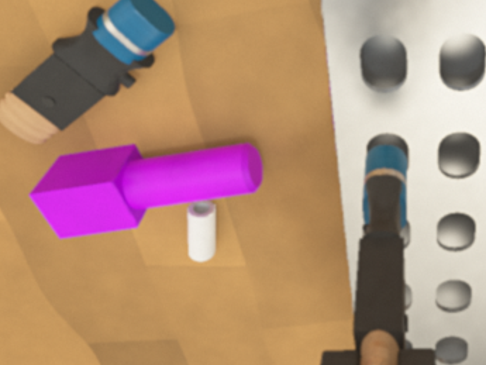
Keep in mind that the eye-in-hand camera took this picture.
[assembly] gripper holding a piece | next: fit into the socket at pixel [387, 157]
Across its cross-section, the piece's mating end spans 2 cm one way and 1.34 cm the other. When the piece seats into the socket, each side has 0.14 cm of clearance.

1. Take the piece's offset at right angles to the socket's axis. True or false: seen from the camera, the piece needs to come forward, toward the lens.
False
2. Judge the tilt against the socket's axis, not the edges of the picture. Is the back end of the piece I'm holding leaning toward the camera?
No.
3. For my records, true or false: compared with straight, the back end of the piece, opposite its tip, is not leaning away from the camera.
False
